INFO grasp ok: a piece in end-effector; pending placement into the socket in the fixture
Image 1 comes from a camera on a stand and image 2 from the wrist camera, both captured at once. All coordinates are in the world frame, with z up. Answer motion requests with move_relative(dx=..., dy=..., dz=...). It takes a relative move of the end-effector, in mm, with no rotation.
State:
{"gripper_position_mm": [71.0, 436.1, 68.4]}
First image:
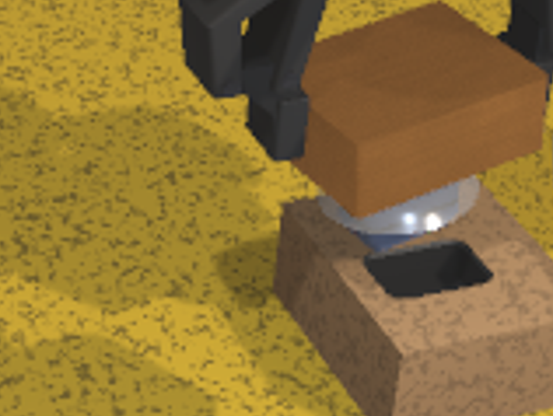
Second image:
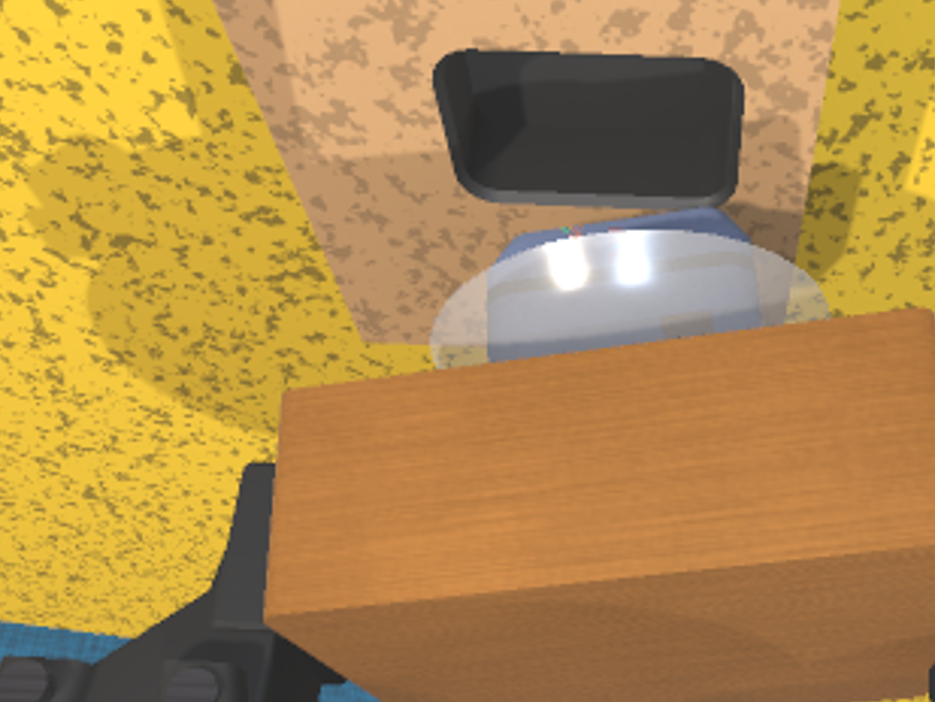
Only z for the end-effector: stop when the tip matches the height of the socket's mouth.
move_relative(dx=0.0, dy=0.0, dz=-7.1)
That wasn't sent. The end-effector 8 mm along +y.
move_relative(dx=0.0, dy=8.0, dz=0.0)
